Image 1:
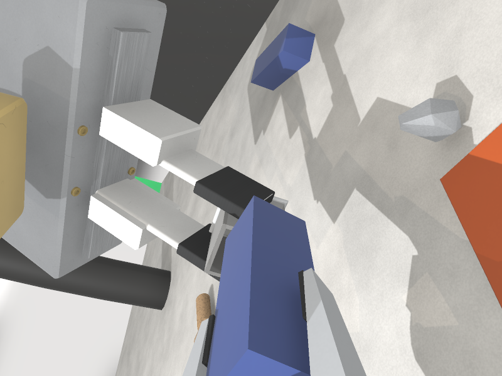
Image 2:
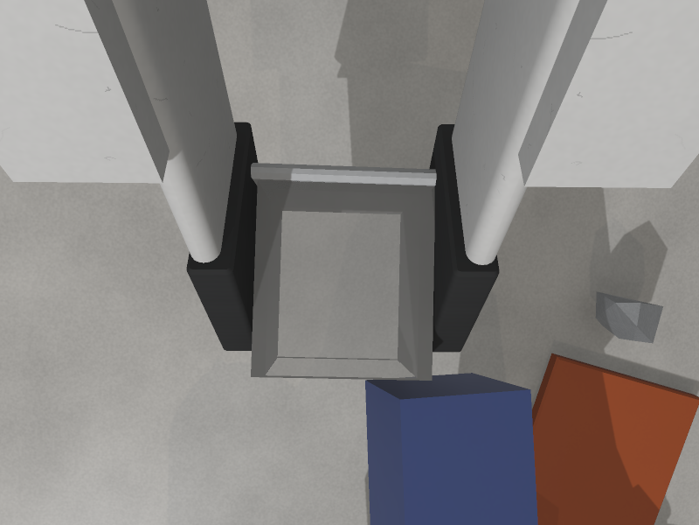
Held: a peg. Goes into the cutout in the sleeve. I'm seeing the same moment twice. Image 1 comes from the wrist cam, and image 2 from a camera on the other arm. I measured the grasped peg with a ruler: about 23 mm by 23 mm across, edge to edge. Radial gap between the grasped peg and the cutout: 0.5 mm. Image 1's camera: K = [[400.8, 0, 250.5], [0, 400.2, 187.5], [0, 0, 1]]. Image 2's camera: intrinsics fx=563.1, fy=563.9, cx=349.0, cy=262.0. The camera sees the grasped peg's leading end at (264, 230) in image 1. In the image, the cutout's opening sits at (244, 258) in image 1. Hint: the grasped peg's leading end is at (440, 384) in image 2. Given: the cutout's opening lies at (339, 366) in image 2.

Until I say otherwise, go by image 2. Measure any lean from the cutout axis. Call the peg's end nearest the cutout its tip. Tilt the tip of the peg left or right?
Right
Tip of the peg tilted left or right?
Left
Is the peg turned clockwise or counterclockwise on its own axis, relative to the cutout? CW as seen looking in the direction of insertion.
clockwise
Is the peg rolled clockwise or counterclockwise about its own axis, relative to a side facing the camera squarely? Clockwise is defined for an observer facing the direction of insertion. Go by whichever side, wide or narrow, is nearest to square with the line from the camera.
clockwise
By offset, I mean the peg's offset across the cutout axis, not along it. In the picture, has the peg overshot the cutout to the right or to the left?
It has overshot to the right.
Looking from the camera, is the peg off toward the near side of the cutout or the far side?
Far side
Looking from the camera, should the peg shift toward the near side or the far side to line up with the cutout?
Near side
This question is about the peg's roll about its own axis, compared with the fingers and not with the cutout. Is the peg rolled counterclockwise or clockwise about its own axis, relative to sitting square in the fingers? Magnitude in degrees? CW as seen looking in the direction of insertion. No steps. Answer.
26 degrees counterclockwise
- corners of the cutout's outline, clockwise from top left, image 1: (226, 228), (281, 245), (261, 285), (209, 270)
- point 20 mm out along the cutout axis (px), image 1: (241, 292)
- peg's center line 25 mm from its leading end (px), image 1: (265, 269)
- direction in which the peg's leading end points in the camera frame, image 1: [0.02, -0.44, 0.90]
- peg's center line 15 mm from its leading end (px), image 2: (444, 467)
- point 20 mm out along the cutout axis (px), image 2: (336, 481)
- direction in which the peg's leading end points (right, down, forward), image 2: [-0.03, -1.00, 0.06]
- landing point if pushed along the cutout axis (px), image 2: (441, 367)
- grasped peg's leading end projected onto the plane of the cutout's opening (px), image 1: (265, 225)
